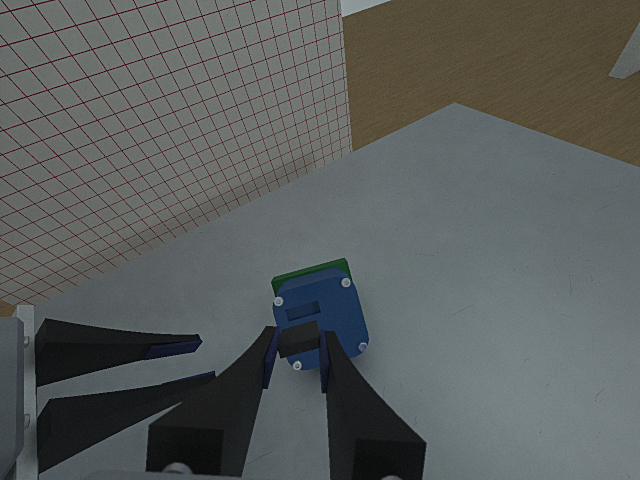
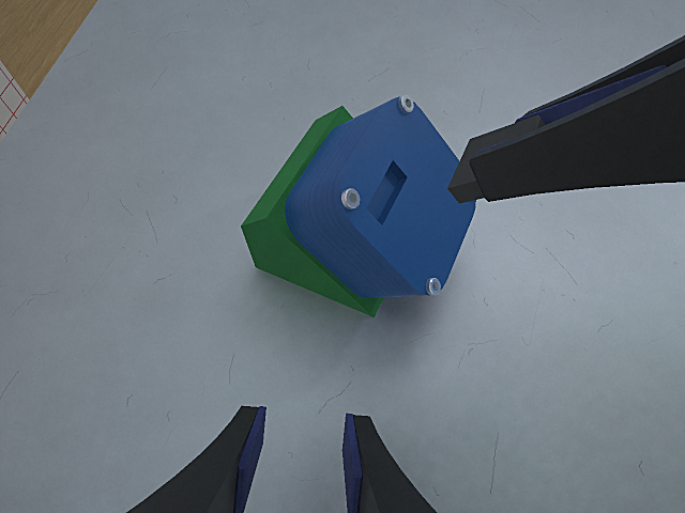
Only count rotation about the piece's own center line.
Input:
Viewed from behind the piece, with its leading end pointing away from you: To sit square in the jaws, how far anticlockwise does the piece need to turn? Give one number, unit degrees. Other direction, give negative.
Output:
-21
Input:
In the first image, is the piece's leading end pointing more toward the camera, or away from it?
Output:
Away
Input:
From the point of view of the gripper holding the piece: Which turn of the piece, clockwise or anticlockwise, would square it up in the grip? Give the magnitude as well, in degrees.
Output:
Clockwise, 21°
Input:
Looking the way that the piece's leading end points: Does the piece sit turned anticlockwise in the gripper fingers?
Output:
Yes
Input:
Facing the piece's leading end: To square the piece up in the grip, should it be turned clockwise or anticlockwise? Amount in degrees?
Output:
Anticlockwise, 21°
